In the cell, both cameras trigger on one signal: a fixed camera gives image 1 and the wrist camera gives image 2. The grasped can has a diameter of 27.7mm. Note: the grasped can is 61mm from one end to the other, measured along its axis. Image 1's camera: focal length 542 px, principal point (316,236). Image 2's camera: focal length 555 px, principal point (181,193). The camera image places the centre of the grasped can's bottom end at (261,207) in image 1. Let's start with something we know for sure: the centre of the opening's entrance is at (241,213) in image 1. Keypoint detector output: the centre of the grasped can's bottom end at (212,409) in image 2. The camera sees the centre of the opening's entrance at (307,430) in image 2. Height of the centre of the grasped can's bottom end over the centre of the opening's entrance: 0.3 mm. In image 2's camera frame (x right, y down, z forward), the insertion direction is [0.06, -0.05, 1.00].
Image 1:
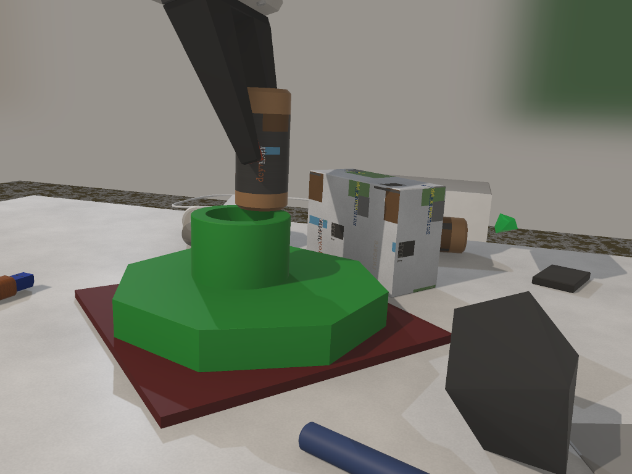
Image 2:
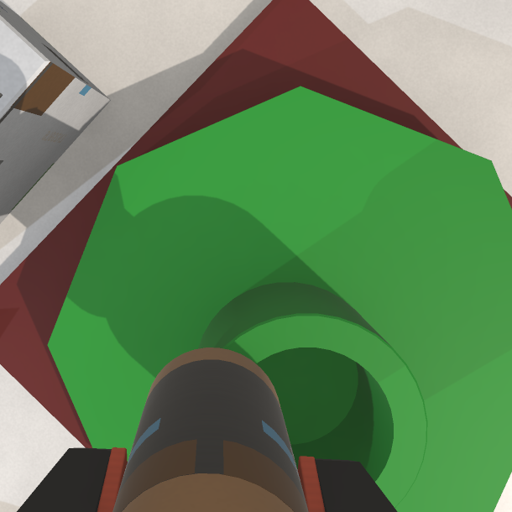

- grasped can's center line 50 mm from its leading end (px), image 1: (263,110)
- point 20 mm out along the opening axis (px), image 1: (241,173)
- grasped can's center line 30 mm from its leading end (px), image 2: (211,493)
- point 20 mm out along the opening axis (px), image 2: (327,485)
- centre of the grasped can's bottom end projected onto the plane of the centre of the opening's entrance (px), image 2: (212,408)
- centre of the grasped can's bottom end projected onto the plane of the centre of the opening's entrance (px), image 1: (261,207)

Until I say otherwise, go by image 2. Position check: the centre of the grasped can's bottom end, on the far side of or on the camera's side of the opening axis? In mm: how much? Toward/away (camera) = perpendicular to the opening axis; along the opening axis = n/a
camera's side, 7.7 mm

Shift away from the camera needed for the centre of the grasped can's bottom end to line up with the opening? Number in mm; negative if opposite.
7.7

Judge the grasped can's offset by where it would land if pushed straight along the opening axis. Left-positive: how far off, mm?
18.7 mm

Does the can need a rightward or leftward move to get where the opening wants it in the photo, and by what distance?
Rightward, 18.7 mm
